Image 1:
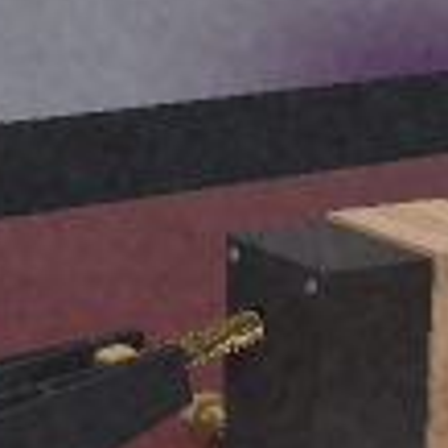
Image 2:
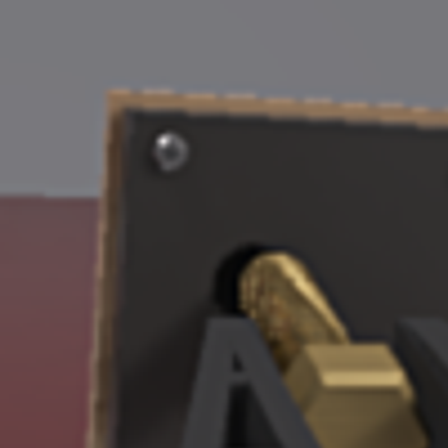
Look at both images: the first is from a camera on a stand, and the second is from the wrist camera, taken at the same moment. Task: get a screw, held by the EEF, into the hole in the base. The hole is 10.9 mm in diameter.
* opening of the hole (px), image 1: (255,323)
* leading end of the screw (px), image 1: (254,325)
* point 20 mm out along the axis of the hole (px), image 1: (197,331)
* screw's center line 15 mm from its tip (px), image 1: (213,341)
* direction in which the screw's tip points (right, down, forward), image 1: [0.83, -0.32, 0.47]
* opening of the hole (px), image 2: (251,287)
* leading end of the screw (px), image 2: (274,287)
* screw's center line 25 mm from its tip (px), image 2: (309,352)
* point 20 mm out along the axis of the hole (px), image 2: (269,308)
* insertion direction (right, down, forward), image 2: [0.05, -0.12, 0.99]
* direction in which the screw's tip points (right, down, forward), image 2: [0.00, -0.30, 0.95]
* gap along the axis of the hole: 2.0 mm
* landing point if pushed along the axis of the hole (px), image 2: (272,285)
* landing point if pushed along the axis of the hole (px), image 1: (260,324)
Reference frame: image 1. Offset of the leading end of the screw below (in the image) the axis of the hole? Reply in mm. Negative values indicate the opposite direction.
+0.6
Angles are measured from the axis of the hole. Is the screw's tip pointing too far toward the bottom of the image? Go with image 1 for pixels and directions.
No
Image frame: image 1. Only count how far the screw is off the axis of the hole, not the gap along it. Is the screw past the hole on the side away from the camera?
No
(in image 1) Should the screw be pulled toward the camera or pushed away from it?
pushed
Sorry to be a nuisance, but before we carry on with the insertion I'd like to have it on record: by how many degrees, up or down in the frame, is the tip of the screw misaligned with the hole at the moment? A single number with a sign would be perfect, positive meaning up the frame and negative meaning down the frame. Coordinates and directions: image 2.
+11°
